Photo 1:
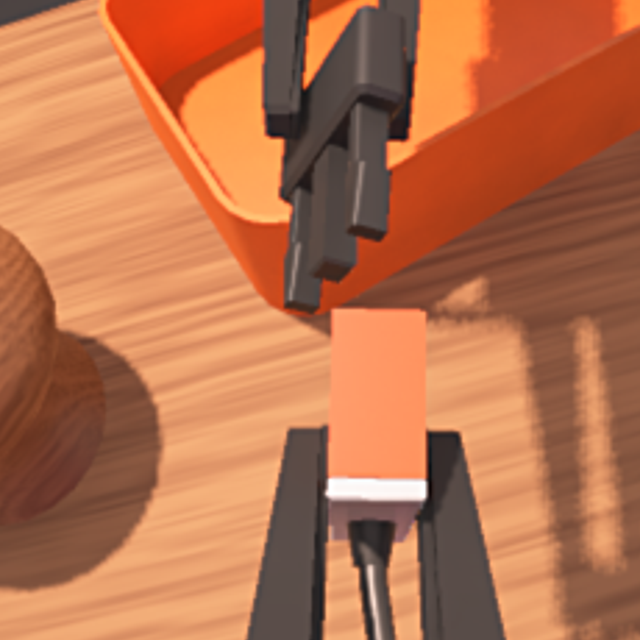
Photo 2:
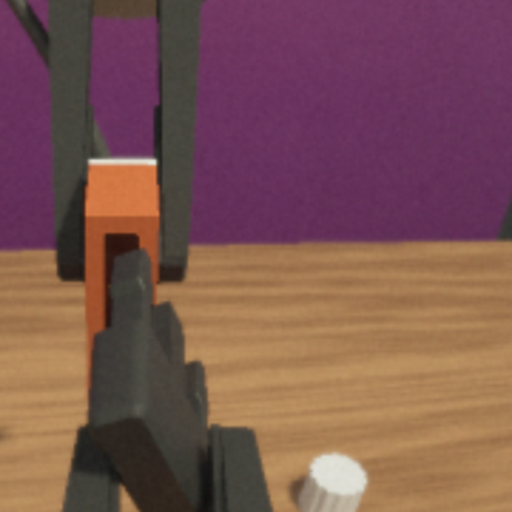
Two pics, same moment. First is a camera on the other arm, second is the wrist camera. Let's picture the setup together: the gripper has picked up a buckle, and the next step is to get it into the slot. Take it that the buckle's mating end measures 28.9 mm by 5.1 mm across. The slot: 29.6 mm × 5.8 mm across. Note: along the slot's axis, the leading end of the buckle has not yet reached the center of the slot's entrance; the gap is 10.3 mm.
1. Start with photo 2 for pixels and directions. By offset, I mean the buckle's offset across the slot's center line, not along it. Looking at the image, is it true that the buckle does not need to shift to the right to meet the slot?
Yes
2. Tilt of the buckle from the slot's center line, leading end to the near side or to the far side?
near side
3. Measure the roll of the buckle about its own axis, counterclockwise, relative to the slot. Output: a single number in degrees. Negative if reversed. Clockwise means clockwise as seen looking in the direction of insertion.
23
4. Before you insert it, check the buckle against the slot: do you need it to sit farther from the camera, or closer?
Farther
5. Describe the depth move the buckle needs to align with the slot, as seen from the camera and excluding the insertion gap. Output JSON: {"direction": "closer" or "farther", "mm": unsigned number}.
{"direction": "farther", "mm": 5.3}
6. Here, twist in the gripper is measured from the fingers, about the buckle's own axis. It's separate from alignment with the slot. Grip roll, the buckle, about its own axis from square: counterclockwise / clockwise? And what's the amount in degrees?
counterclockwise, 23°
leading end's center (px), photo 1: (331, 272)
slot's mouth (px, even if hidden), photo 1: (374, 355)
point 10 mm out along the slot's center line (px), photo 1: (375, 290)
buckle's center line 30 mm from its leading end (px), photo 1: (339, 108)
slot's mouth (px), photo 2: (121, 312)
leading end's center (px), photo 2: (161, 317)
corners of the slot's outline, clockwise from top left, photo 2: (103, 232), (140, 232), (137, 386), (103, 385)
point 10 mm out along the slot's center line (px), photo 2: (120, 345)
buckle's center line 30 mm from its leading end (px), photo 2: (163, 457)
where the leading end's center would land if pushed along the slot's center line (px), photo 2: (160, 284)
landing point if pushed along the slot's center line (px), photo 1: (329, 341)
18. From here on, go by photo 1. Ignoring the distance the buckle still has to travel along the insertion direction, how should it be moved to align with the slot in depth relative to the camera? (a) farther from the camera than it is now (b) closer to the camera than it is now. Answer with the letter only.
a
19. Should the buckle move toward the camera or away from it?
away
